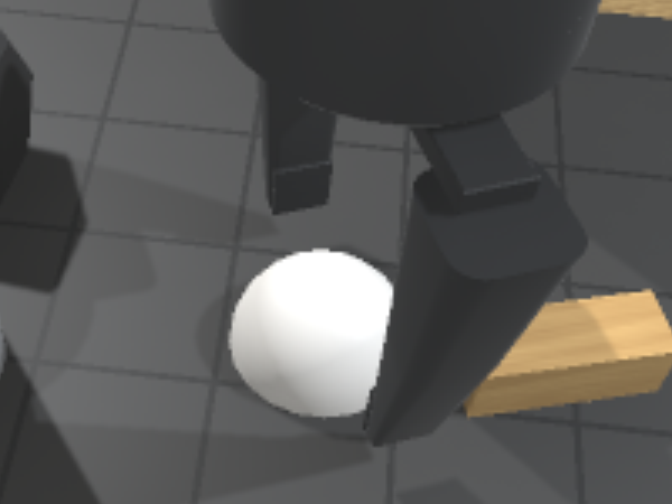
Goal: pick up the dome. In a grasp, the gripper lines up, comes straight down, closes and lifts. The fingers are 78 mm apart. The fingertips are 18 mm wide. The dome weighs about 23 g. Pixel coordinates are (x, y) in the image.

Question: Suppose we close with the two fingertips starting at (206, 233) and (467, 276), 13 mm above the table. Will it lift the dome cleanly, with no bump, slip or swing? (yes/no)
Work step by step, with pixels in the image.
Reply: Way in: clear.
The fingers overlap it by 9 mm from their tips.
They meet a corner or a slope.
That's too steep for friction to hold.
Answer: no
